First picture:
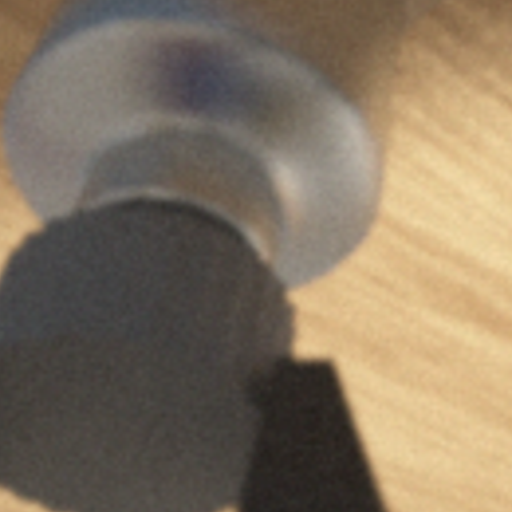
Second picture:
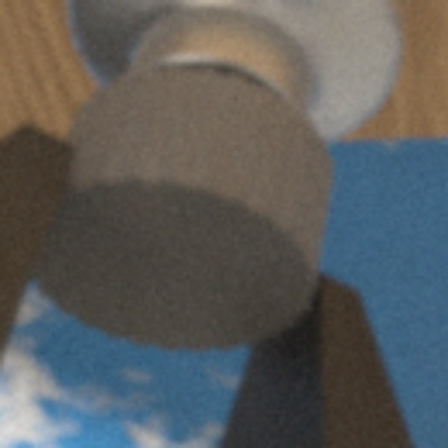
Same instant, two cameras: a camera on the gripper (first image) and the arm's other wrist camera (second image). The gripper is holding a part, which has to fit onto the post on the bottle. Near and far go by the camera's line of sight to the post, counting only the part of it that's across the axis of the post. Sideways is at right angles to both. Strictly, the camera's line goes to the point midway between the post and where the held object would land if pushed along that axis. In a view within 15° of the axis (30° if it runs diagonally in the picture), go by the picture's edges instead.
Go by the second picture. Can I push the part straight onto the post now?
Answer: Yes. It's lined up and straight, so push it straight on.
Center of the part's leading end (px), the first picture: [151, 312]
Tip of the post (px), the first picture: [167, 269]
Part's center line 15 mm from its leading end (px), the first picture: [112, 439]
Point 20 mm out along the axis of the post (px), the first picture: [116, 432]
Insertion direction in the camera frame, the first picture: [-0.01, -0.67, 0.74]
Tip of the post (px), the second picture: [211, 126]
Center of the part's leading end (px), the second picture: [204, 161]
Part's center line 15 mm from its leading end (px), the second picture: [170, 272]
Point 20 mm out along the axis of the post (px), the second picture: [167, 268]
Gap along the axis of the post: 5.5 mm
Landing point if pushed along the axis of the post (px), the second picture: [215, 126]
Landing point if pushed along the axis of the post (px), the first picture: [164, 272]
